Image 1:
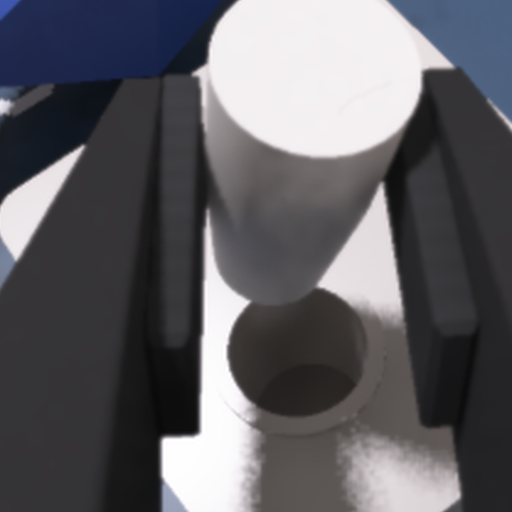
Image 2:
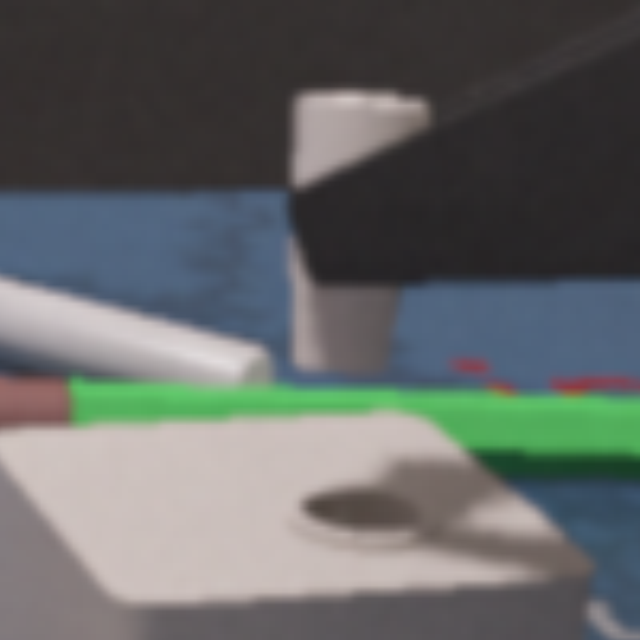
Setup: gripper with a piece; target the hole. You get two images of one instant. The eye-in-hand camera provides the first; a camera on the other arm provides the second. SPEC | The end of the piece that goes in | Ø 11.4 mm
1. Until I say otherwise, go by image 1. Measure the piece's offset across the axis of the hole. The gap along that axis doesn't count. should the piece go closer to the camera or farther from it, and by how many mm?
closer to the camera, 3.4 mm

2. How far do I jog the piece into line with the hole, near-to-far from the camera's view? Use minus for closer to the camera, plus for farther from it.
-3.4 mm

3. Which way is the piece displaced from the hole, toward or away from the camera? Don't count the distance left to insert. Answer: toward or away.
away

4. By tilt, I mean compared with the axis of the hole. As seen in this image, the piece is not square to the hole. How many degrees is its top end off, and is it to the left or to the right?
11 degrees, to the right
